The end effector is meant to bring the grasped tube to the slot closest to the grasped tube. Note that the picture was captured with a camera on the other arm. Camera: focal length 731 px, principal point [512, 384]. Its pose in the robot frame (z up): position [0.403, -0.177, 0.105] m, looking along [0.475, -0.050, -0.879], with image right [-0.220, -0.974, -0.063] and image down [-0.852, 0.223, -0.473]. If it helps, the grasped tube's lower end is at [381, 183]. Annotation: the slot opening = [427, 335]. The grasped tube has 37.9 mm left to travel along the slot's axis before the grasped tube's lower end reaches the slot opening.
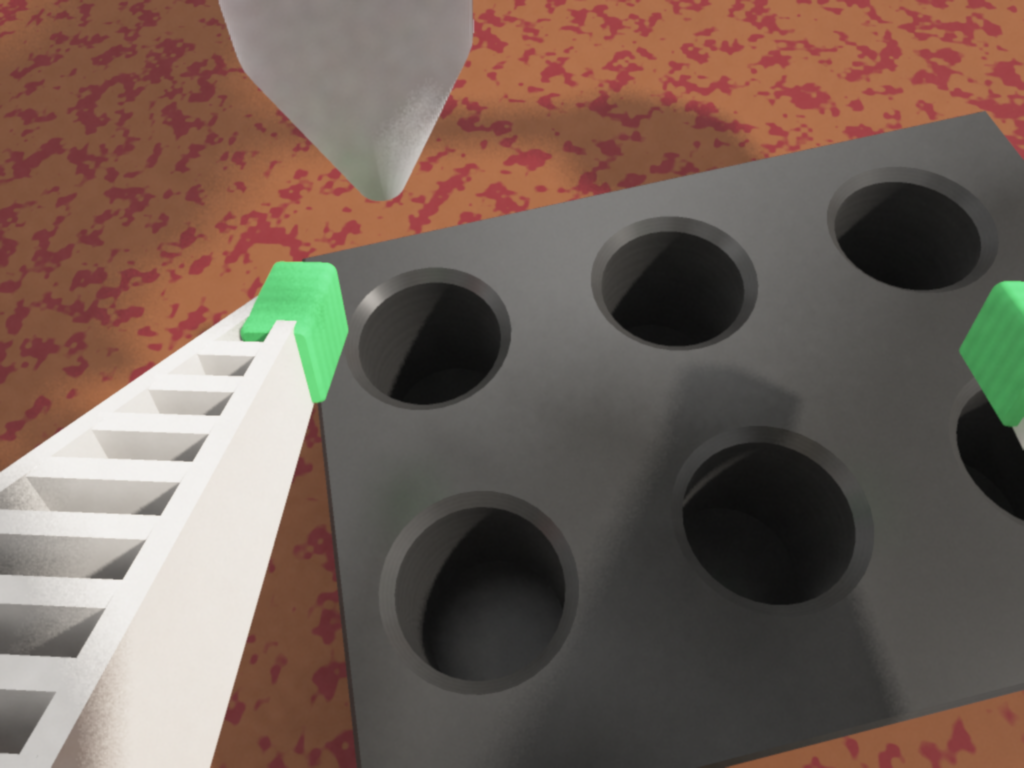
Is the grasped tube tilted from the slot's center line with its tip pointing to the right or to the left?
Left

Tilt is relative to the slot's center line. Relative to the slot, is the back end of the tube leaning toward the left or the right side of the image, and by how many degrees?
Toward the right side, 5.5 degrees
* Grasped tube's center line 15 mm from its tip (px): [365, 90]
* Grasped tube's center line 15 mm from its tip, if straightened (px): [352, 90]

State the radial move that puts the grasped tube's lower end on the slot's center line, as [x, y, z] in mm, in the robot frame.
[0.0, 0.0, 0.0]

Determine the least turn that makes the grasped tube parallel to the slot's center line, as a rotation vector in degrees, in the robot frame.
[-6, 1, 0]
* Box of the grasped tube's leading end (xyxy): [357, 166, 404, 201]
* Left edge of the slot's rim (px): [357, 356]
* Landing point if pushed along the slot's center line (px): [427, 334]
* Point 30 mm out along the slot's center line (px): [393, 223]

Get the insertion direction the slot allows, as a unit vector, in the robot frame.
[0.00, 0.00, -1.00]
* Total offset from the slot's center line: 0.0 mm
